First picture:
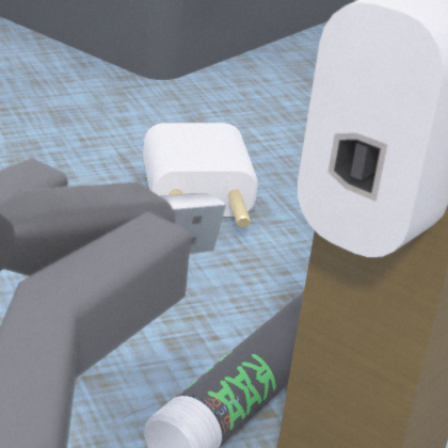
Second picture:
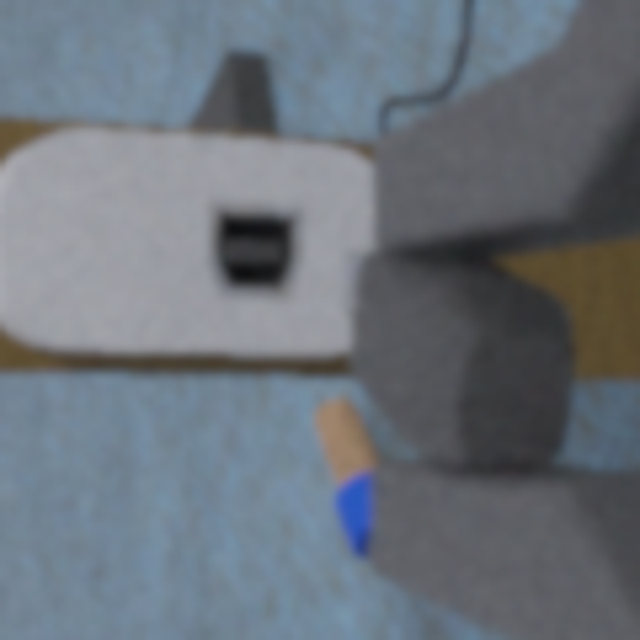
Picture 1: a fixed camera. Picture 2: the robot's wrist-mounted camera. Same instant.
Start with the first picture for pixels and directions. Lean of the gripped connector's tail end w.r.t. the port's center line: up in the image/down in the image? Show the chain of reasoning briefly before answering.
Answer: Tip at (206, 218)
30 mm back along its center line: (51, 232)
If it were straight, that would be at (72, 289)
The difference has a component of 60.2 px up in the image
At about 7.01 px/mm, that's 60.2 / 7.01 = 8.6 mm
Its tail end leans asin(8.6 / 30) = 17° that way, so its tip points down in the image
=> up

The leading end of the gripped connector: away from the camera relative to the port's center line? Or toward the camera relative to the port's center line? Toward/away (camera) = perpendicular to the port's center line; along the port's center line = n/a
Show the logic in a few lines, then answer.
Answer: The first picture: tip at (206, 218), port at (356, 163)
The second picture: tip at (387, 295), port at (255, 251)
Let g be the gap along the axis, d the offset away from the first picture's camera, and s the offset downward in the first picture
s ≈ -4.0 mm
In the first picture it looks 24.1 mm out along the axis: 0.61 g + 0.79 d + 0.01 s = 24.1
In the second picture it looks 5.4 mm across the axis (down is positive): 0.83 d - 0.56 s = 5.4
Solving: g = 34.6 mm, d = 3.8 mm
=> away

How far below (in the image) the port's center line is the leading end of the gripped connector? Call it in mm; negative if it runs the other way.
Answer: -4.0

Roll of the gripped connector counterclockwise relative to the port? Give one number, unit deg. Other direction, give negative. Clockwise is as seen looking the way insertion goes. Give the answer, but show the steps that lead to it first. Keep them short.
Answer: Across its tip, its midline runs from (200, 241) to (212, 194)
Matched to the port, that would run from (200, 240) to (212, 195)
So it's rolled about 0°
=> 0
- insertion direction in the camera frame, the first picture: [0.71, -0.38, 0.60]
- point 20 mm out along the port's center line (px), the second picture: (326, 240)
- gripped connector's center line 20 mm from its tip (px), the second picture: (442, 340)
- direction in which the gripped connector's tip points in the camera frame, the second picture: [-0.12, -0.21, 0.97]
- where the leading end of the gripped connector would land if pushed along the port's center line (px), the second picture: (253, 302)
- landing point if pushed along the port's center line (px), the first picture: (329, 151)

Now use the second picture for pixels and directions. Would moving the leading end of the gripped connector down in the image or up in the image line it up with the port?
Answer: up

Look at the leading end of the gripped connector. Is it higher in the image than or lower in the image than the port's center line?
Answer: lower
